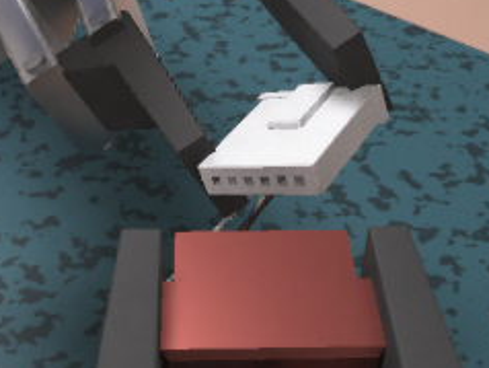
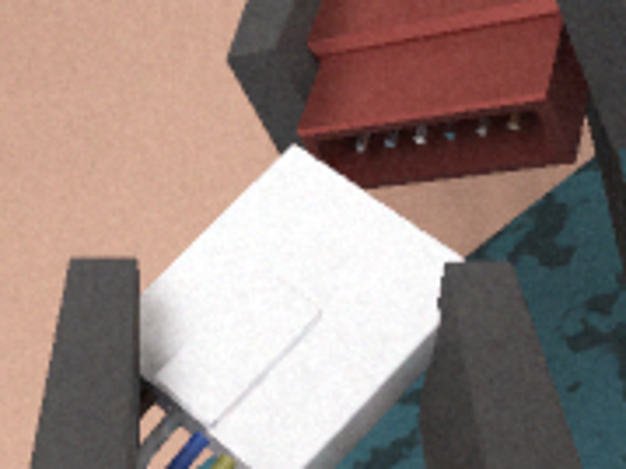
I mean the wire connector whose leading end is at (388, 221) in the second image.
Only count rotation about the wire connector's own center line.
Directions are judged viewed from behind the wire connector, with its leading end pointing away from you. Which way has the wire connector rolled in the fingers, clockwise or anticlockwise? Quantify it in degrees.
Anticlockwise, 17°
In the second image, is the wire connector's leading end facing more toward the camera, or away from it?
Away
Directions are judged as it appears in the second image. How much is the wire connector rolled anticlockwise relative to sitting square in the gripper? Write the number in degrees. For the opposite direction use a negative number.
+17
